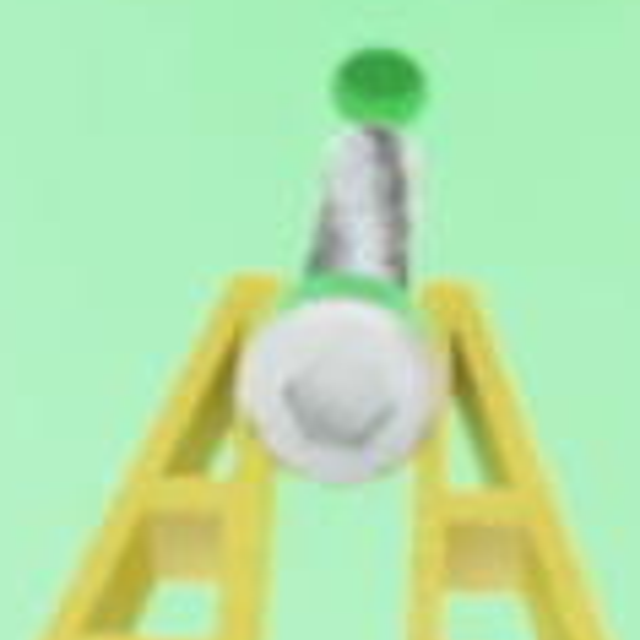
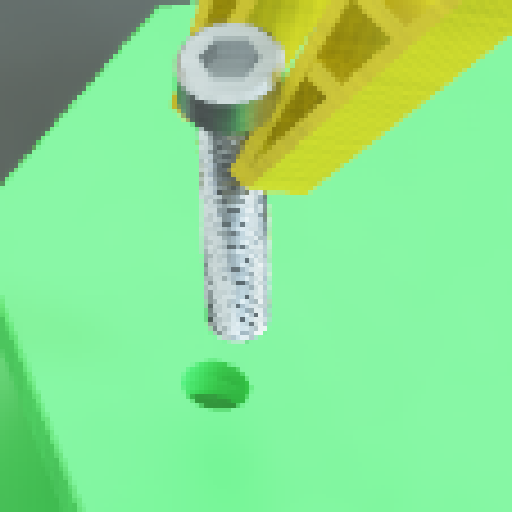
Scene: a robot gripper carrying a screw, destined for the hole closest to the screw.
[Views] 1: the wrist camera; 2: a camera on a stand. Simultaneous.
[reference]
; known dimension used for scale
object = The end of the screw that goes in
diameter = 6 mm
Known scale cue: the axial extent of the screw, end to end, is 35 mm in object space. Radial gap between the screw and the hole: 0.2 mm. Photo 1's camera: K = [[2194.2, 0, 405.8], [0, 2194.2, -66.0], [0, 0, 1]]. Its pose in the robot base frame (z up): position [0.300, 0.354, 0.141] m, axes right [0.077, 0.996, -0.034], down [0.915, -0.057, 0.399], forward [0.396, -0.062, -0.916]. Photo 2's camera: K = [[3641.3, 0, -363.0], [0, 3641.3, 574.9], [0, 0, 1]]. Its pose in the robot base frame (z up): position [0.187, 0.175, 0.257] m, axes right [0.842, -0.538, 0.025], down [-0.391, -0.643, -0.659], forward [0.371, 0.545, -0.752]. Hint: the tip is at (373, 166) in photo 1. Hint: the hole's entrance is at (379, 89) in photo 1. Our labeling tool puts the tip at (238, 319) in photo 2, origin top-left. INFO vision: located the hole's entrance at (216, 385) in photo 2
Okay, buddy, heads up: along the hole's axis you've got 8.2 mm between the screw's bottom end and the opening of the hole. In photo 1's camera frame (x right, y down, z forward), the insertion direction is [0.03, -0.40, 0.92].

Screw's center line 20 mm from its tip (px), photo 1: (355, 285)
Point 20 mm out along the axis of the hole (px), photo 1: (363, 254)
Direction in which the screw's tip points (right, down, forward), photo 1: [0.03, -0.21, 0.98]
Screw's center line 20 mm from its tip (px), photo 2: (233, 174)
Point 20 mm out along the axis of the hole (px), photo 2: (248, 229)
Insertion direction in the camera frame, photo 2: [-0.03, 0.66, 0.75]
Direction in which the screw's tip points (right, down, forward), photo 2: [0.15, 0.58, 0.80]
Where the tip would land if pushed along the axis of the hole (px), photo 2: (225, 382)
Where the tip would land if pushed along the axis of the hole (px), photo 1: (379, 103)

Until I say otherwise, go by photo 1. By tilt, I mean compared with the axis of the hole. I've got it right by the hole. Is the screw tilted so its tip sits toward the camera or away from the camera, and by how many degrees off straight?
Tip away from the camera, 11°

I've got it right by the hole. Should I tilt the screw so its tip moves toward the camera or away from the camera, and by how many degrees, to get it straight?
Tip toward the camera, 11°

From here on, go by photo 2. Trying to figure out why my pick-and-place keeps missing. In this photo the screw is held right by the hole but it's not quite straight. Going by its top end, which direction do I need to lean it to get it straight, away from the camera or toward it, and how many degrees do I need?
Away from the camera, 8°

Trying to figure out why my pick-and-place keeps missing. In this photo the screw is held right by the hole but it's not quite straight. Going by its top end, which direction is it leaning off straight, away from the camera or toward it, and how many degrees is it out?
Toward the camera, 8°
